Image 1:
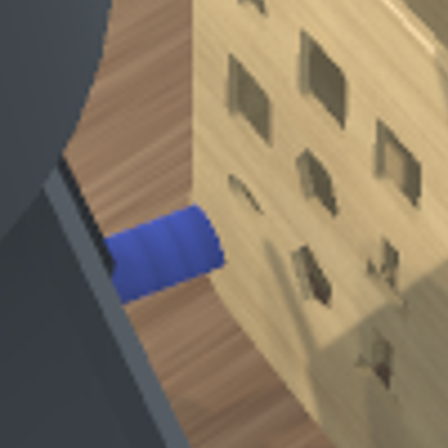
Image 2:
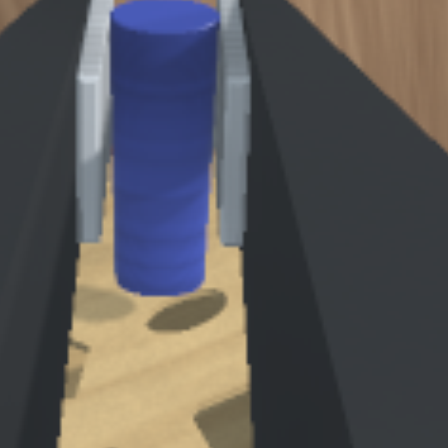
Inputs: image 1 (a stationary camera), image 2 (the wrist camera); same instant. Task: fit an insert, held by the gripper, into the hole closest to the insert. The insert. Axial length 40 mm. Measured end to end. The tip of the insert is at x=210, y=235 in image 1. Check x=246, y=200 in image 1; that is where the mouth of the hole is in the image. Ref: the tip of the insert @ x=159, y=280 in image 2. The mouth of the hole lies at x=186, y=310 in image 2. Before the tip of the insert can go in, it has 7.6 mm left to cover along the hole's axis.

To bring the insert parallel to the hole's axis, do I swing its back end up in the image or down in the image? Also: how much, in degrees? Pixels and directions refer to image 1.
1° down
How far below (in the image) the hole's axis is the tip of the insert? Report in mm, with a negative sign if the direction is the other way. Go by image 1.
2.7
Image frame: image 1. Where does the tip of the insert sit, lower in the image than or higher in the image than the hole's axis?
lower
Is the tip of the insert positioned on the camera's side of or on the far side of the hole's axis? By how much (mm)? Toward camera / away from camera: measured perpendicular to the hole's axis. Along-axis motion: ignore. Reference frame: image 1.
2.0 mm to the camera's side
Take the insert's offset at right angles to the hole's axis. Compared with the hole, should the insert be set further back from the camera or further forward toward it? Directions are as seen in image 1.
Further back
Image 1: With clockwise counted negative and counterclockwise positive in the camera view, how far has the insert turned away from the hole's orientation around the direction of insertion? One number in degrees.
-26°
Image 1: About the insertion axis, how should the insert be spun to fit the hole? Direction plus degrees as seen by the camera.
CCW 26°
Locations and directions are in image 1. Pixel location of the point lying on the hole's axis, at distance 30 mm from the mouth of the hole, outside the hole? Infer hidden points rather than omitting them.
x=57, y=275
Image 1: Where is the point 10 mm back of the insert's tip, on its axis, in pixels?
x=147, y=258
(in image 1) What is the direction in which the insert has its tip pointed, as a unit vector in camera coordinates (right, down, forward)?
[0.90, -0.35, 0.27]
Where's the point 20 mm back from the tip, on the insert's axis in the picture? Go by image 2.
x=161, y=164
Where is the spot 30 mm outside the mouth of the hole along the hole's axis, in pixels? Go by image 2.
x=190, y=136
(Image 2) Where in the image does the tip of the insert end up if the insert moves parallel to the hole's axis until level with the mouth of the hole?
x=159, y=319
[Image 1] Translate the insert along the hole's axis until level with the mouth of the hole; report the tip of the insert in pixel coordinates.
x=257, y=216
